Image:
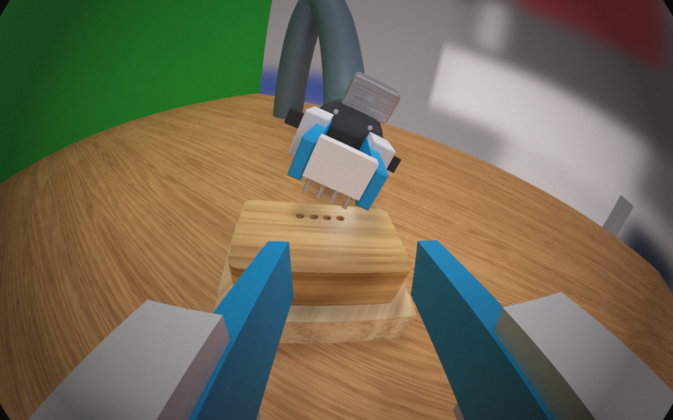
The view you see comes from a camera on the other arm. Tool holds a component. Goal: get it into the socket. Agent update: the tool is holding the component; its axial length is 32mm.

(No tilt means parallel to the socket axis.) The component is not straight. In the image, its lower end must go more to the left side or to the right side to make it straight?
right

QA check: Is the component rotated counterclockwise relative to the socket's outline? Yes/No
No

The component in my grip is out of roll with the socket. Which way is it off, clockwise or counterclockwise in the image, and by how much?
Clockwise, by 12.8°.

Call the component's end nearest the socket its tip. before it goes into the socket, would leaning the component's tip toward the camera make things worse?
yes

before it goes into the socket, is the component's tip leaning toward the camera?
yes

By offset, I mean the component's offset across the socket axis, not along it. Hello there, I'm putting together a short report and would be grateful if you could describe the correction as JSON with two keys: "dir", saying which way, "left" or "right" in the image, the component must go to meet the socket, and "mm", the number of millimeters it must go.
{"dir": "left", "mm": 0.9}

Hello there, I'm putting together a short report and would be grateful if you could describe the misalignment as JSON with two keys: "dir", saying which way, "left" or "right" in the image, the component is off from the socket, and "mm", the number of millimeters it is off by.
{"dir": "right", "mm": 0.9}
